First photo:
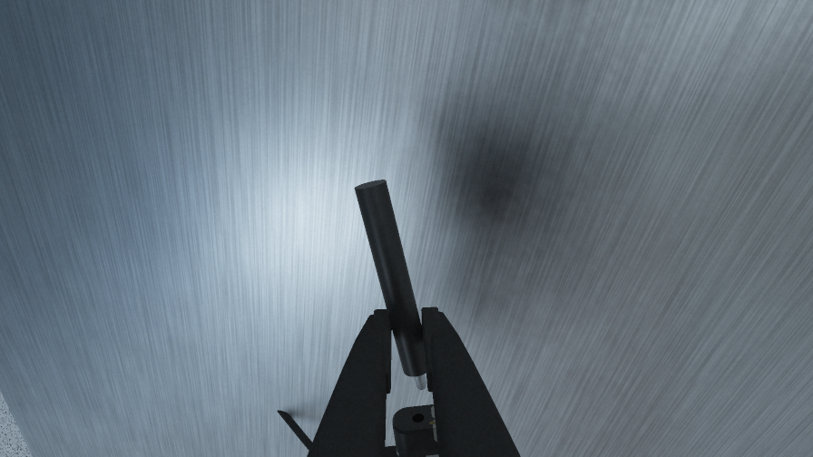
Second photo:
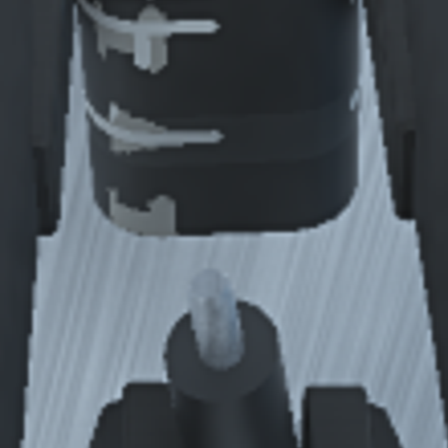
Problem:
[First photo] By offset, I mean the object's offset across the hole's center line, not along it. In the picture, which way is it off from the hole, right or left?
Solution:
right
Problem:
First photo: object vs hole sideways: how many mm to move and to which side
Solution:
3 mm, left
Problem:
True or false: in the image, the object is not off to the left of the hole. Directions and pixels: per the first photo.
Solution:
True
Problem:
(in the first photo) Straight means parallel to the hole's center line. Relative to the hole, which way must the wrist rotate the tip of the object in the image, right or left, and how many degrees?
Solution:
Left, 6 degrees
